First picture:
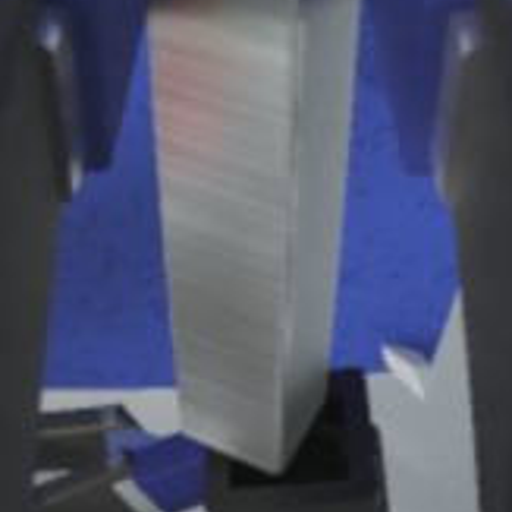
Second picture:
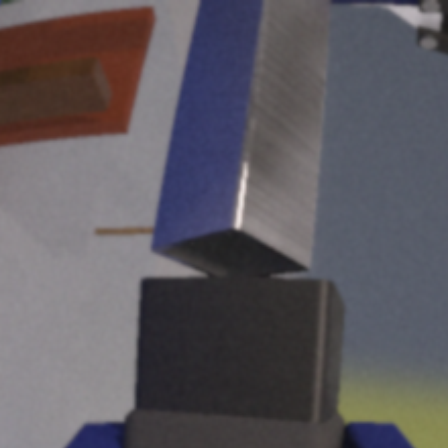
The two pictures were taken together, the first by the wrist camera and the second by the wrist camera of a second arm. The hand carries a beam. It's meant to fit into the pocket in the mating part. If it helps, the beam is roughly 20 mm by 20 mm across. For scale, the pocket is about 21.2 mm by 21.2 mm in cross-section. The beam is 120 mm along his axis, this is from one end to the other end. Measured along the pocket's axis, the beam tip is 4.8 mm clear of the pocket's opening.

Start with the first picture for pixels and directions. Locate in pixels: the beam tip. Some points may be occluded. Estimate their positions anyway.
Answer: [254, 413]

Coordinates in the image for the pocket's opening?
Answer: [288, 437]

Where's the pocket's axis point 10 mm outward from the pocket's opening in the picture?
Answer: [280, 407]

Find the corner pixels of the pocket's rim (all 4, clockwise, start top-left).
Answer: [232, 397], [342, 386], [349, 479], [229, 489]

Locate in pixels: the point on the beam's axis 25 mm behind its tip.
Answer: [254, 330]

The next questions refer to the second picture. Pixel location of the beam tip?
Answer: [230, 258]

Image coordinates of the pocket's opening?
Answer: [252, 291]

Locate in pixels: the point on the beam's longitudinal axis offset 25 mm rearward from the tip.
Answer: [246, 136]

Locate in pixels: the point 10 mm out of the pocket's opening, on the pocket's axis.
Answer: [255, 236]

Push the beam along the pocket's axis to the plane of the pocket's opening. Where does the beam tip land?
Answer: [228, 286]

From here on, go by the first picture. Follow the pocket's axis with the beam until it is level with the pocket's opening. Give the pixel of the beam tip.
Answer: [258, 427]

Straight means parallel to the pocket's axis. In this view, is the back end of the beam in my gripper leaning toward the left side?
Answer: No

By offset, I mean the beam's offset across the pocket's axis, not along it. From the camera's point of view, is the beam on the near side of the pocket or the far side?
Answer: The far side.

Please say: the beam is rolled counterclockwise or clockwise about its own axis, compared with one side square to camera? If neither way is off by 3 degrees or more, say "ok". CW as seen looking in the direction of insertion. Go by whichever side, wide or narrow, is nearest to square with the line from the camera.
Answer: clockwise

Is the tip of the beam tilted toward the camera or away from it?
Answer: away

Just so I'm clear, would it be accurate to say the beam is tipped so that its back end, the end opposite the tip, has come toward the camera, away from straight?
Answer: Yes

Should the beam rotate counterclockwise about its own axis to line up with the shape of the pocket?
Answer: yes

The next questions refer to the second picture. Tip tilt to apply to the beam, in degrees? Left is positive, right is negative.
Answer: -3°

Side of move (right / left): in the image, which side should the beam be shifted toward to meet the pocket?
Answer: Right
